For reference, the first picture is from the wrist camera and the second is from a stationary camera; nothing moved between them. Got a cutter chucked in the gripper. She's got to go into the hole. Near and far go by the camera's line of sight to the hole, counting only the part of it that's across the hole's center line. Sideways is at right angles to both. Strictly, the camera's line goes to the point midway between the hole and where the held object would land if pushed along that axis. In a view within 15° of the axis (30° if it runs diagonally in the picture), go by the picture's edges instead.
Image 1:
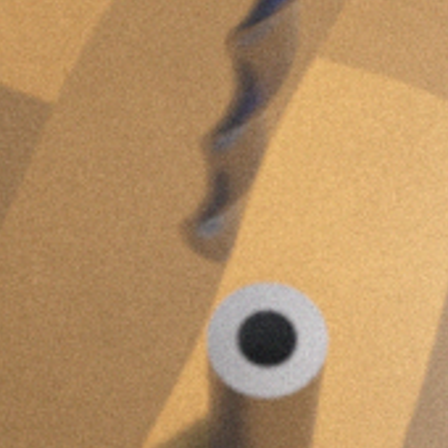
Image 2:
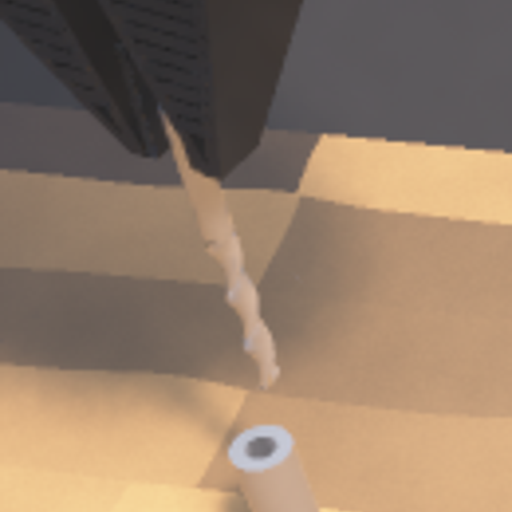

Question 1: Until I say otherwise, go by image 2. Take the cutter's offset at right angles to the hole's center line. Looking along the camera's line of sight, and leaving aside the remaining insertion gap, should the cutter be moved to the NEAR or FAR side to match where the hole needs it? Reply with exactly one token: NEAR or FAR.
NEAR

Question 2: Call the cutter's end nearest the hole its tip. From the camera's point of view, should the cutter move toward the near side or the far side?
Toward the near side.

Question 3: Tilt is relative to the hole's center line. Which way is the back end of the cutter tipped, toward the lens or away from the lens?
Toward the lens

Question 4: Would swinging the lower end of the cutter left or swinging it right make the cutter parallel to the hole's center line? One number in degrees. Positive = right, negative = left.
1
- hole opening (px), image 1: [267, 338]
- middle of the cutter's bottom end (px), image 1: [203, 243]
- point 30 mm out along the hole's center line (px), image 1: [277, 156]
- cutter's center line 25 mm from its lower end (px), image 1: [258, 49]
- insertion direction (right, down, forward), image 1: [-0.06, 0.57, 0.82]
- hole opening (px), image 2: [260, 447]
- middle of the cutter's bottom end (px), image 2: [269, 378]
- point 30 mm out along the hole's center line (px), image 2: [205, 310]
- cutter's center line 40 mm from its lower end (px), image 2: [212, 214]
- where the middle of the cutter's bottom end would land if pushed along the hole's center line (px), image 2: [285, 421]
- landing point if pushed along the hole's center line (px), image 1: [205, 295]

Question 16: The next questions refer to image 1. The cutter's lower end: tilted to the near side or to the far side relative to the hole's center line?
near side
